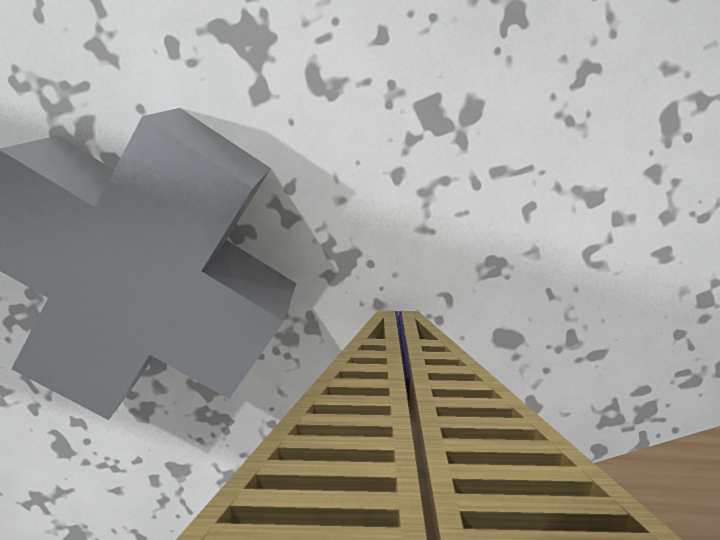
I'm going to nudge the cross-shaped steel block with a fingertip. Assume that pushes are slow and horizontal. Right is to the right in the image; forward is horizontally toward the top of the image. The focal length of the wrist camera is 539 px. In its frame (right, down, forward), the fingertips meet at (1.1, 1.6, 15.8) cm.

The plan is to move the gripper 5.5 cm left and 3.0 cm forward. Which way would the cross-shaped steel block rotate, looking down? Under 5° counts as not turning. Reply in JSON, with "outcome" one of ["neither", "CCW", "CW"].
{"outcome": "CCW"}

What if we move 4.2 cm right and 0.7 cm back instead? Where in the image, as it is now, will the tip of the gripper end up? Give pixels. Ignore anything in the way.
(538, 348)
